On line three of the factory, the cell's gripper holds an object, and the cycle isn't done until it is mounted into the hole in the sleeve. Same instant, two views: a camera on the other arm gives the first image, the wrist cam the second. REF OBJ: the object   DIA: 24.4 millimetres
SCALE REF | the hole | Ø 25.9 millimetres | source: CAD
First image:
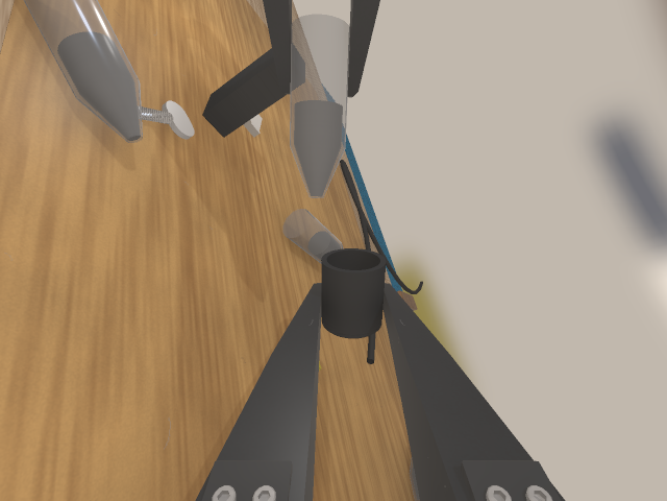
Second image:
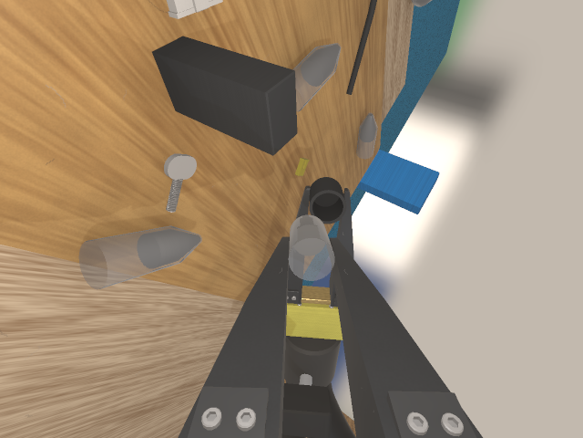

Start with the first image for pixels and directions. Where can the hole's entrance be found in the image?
[353, 259]
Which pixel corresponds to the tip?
[316, 198]
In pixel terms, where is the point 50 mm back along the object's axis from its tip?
[319, 79]
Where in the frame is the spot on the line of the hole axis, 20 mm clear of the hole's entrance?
[354, 219]
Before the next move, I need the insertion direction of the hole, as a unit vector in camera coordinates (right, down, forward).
[-0.01, 0.94, 0.35]
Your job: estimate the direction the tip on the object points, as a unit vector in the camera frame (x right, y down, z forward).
[-0.04, 0.98, 0.17]
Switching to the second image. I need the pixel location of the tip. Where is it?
[306, 223]
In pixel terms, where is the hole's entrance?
[327, 207]
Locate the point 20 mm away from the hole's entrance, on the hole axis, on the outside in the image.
[329, 217]
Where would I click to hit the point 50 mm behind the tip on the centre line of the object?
[309, 246]
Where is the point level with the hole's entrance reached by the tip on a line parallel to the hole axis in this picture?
[306, 207]
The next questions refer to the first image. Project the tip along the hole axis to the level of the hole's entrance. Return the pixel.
[316, 260]
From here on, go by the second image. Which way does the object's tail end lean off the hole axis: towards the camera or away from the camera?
towards
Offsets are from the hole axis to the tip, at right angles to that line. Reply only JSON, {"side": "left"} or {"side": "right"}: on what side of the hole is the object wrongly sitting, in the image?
{"side": "left"}
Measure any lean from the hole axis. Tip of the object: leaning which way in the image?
Left
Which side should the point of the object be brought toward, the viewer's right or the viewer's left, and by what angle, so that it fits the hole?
The viewer's right, 3°
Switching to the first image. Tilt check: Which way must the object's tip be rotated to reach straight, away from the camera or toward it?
The tip must be rotated 11° away from the camera.
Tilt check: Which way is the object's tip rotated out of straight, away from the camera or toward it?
The tip is rotated 11° toward the camera.
